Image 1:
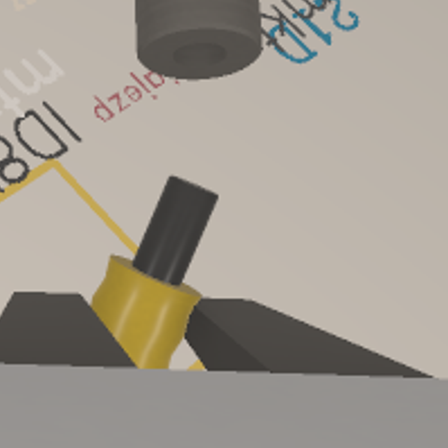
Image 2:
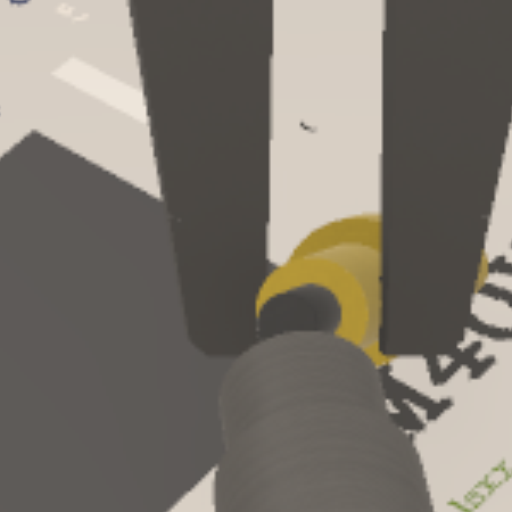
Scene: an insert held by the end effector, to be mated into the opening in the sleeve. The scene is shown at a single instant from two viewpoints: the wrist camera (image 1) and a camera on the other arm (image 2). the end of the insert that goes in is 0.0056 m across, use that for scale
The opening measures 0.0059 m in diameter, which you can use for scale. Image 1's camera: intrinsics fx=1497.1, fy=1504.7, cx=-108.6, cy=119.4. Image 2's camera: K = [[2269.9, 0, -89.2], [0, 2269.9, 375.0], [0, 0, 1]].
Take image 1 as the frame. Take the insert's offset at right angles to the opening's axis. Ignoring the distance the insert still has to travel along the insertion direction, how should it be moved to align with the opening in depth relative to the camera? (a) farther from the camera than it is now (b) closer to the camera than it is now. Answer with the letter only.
b

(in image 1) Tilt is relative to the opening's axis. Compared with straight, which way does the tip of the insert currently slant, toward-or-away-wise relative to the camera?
Toward the camera

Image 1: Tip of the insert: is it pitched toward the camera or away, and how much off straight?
Toward, 24°

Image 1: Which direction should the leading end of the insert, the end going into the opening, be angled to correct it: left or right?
left

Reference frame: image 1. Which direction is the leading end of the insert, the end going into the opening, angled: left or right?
right

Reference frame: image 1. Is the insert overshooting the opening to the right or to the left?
left
